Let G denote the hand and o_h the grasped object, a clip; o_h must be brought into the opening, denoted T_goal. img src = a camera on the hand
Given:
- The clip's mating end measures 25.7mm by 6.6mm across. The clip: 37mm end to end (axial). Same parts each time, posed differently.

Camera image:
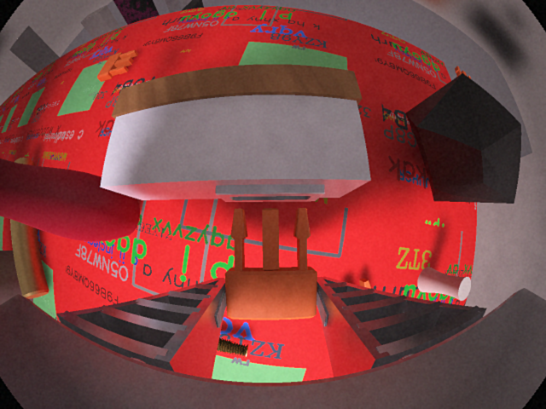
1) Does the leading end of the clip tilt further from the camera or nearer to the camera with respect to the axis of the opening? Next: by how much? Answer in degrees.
0 deg

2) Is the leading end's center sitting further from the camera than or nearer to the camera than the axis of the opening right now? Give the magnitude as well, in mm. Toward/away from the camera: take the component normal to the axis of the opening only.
0.0 mm

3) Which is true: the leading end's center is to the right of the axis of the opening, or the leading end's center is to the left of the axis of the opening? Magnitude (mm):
0.0 mm

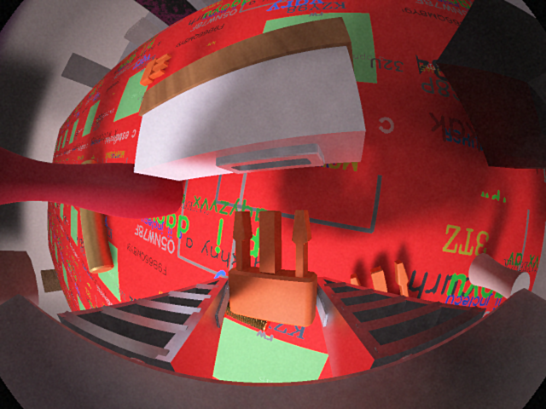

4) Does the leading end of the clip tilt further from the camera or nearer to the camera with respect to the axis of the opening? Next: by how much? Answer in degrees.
0 deg

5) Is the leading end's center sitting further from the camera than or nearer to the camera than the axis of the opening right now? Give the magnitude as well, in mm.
Further, 0.1 mm

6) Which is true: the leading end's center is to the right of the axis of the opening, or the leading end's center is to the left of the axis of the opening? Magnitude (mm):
Right, 0.1 mm

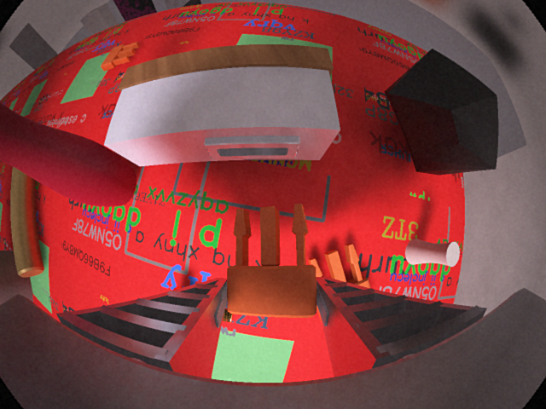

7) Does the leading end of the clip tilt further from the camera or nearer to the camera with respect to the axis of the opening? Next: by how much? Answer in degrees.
Further, 8 deg

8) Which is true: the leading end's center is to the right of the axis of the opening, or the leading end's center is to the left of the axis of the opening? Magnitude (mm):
Right, 6.4 mm
